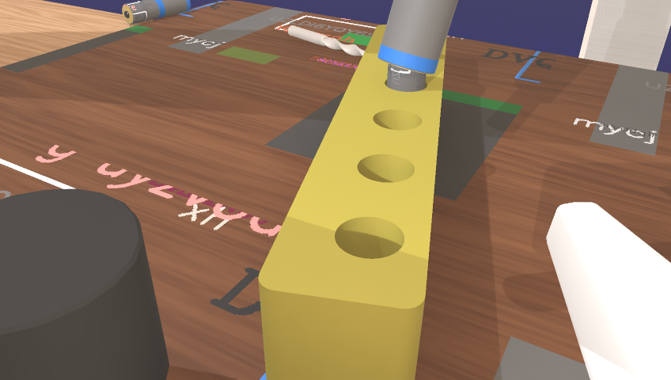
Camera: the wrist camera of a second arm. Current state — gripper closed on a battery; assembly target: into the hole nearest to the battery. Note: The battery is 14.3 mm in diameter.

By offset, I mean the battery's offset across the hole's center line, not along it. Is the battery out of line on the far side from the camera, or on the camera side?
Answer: On the camera side, 4.9 mm.
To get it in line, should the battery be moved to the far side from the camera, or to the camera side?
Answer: To the far side from the camera, 4.9 mm.
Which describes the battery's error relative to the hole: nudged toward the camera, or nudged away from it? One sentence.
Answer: It's nudged toward the camera.
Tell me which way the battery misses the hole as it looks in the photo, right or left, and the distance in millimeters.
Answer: Right, 3.1 millimeters
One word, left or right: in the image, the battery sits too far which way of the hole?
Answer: right
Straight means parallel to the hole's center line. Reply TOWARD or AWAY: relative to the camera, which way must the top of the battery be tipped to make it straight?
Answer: TOWARD
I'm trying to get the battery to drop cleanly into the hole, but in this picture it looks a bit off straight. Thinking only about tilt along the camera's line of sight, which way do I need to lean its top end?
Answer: Toward the camera
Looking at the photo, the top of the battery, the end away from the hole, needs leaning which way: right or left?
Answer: left
